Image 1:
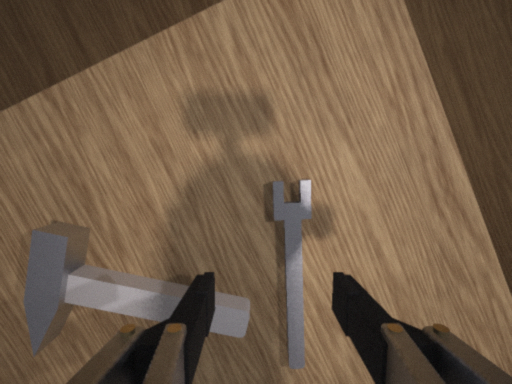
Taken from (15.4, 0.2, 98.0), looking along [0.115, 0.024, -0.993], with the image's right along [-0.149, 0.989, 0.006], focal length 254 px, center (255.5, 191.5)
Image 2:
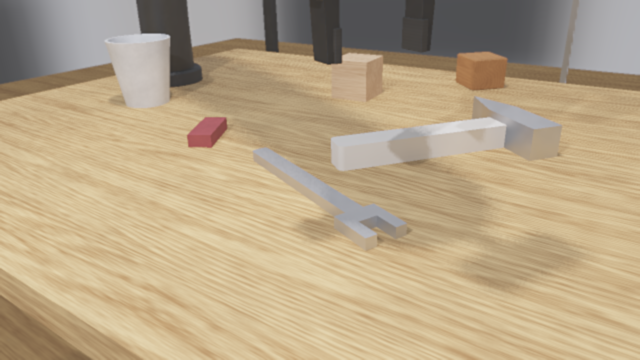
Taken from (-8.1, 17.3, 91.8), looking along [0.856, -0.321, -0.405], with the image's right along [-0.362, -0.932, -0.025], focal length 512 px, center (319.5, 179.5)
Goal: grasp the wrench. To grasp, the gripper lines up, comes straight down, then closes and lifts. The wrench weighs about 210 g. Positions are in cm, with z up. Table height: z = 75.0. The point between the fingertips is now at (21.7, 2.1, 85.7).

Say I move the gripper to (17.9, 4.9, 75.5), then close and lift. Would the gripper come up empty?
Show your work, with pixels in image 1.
Open fingertips: (269, 197) and (336, 197)
Their height above the table: 0.5 cm
Way in: clear.
The fingers overlap it by 0.3 cm from their tips.
Width at the pads: 3.2 cm
Once gripped, the pads press on it head-on.
Weight: about 210 g
Center of mass: (293, 268), 6.5 cm horizontally from the middle of where it's gripped
The pads can hold that.
Answer: No.
